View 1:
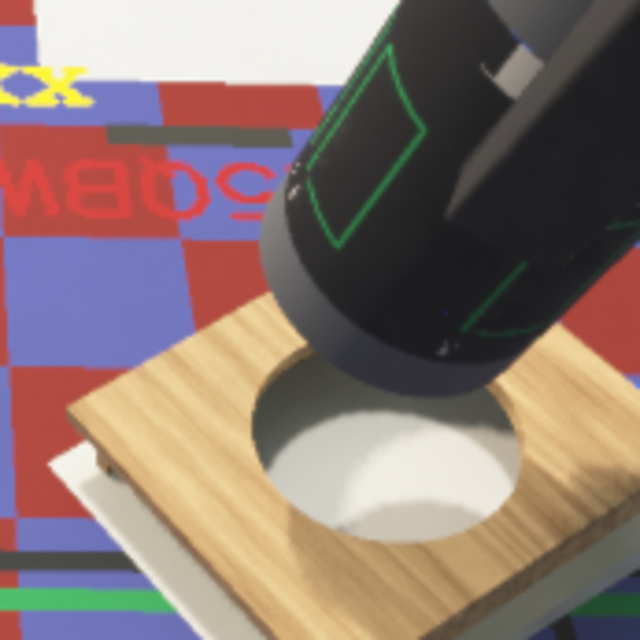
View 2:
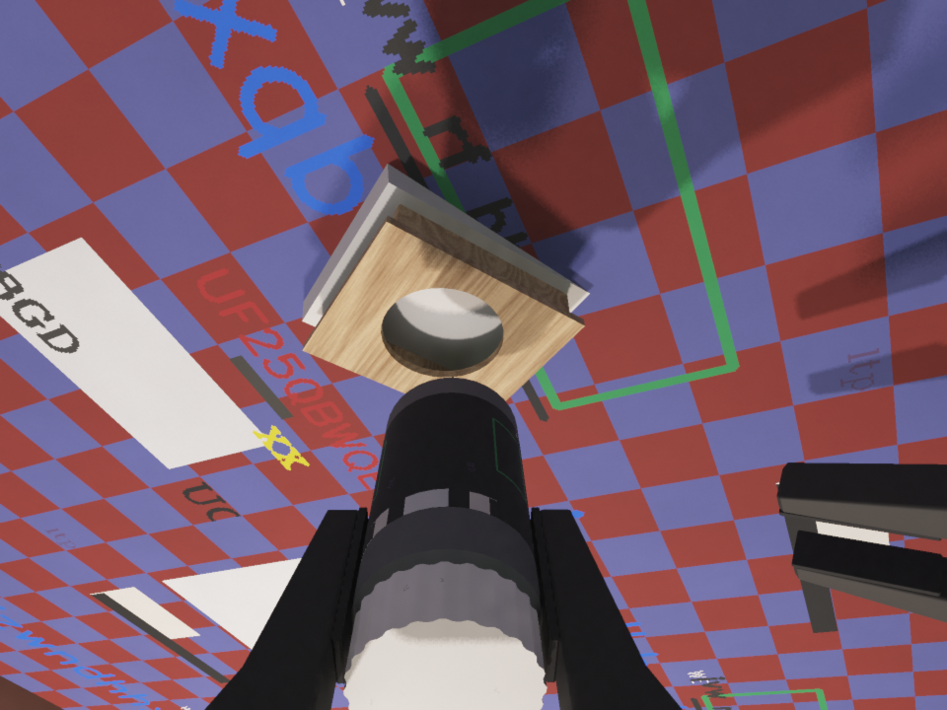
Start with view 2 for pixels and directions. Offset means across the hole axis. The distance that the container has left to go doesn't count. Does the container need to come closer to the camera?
Yes.
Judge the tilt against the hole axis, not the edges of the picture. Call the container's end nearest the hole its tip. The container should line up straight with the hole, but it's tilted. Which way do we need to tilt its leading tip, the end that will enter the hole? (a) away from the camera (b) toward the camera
b
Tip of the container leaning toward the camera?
No
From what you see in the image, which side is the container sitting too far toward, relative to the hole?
The right
